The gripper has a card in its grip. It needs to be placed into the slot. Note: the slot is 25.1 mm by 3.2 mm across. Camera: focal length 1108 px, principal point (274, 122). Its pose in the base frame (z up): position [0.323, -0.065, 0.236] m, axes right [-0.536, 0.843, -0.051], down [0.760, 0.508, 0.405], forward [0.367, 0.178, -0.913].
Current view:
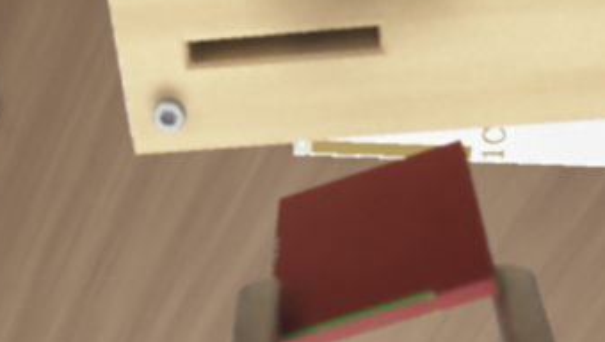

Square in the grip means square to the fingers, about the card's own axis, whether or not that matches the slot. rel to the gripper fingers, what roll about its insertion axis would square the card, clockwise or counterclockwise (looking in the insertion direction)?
clockwise
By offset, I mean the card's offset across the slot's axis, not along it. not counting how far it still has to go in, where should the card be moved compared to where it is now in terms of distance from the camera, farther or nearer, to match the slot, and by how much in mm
nearer, 13.1 mm
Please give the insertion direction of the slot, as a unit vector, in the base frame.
[0.00, 0.00, -1.00]
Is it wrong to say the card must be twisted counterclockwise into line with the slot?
Yes
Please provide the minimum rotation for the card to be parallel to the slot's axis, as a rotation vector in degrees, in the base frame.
[0, 0, 0]
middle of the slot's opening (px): (283, 46)
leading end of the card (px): (371, 175)
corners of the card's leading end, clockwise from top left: (279, 197), (460, 137), (466, 152), (285, 211)
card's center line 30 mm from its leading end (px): (380, 309)
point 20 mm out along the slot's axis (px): (275, 106)
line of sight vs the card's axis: 27 degrees
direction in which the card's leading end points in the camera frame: [0.05, -0.41, 0.91]
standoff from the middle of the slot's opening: 0.0105 m
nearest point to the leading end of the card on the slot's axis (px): (279, 75)
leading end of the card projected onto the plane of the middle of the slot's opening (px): (369, 140)
